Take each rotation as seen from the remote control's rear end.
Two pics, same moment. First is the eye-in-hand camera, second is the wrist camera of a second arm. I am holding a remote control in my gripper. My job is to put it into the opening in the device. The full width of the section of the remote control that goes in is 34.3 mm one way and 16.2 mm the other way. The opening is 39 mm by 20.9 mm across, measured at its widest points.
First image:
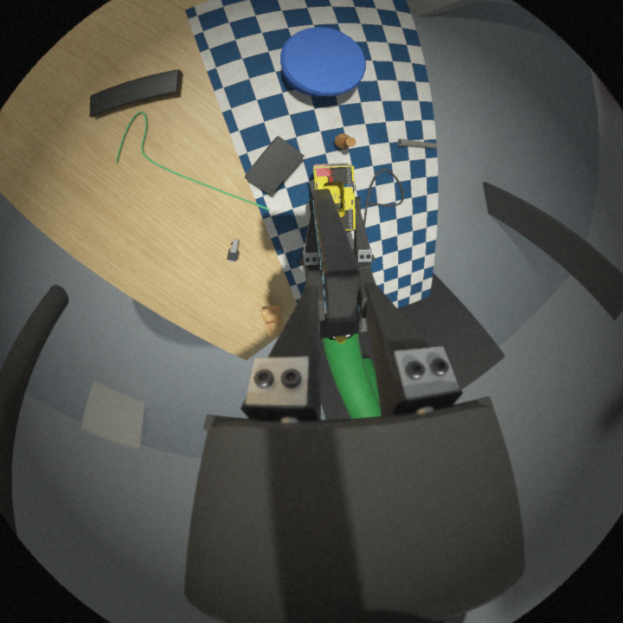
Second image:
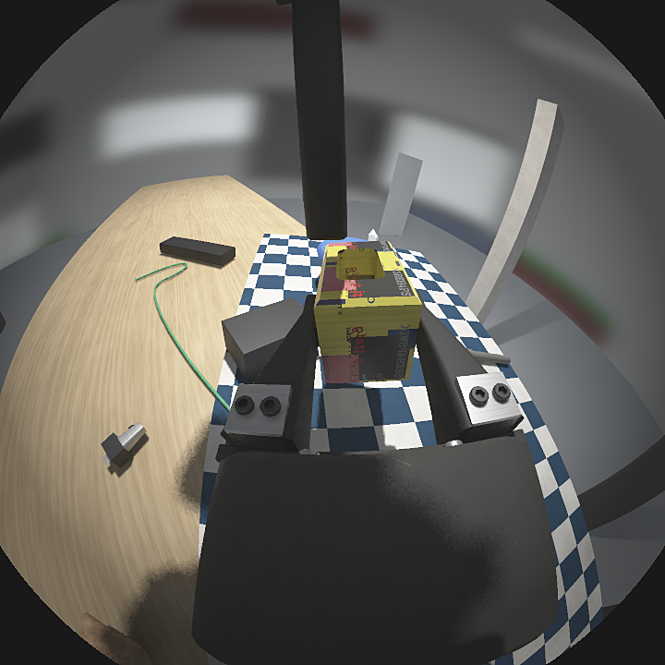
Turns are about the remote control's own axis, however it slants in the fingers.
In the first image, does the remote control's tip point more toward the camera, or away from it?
Away
